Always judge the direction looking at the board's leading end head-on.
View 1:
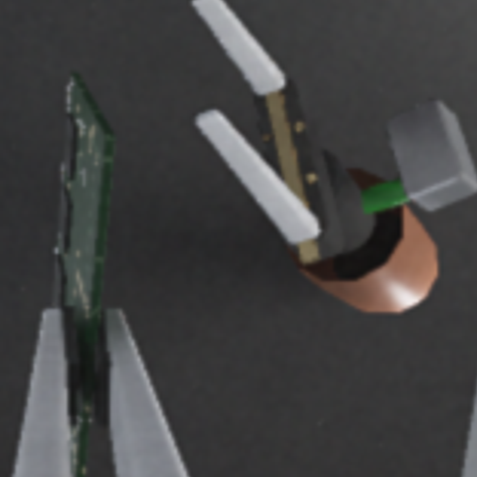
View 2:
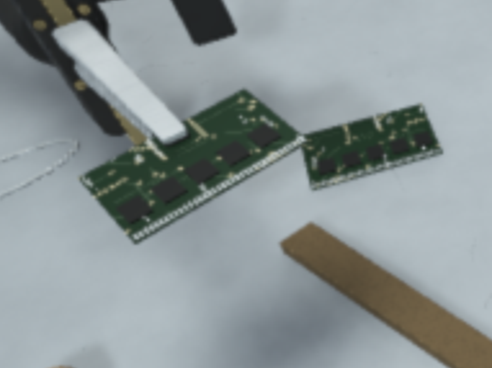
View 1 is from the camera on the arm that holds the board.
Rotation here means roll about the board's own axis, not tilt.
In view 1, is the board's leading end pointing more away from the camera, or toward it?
Away

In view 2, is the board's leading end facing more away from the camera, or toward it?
Toward

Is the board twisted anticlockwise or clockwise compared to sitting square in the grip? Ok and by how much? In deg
Anticlockwise, 4°
